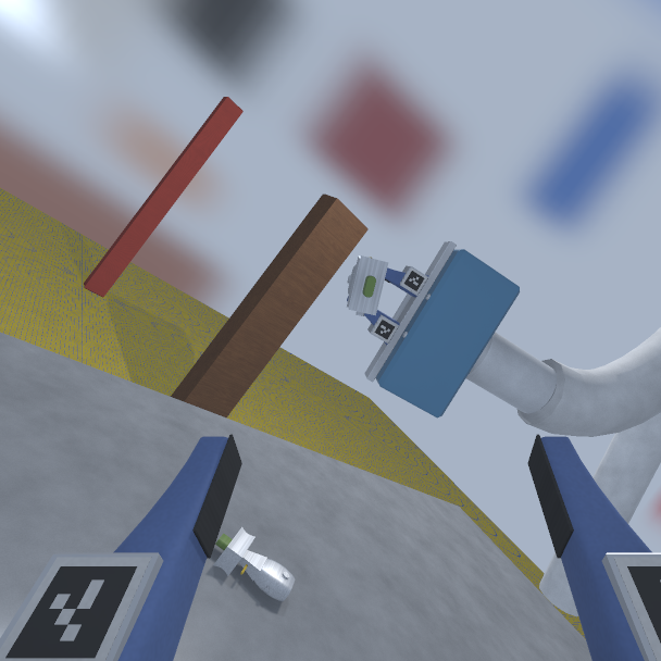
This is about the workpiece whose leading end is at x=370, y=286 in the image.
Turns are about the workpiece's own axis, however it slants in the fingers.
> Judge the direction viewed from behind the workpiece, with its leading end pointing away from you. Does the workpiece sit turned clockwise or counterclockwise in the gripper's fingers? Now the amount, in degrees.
18 degrees clockwise
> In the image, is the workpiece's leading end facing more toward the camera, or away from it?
Toward
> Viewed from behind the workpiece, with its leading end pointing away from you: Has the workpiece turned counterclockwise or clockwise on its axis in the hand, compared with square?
Clockwise
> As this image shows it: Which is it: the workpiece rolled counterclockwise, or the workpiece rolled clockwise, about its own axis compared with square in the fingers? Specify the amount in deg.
18 degrees counterclockwise
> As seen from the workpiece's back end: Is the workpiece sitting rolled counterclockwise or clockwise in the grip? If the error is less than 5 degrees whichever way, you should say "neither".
Clockwise
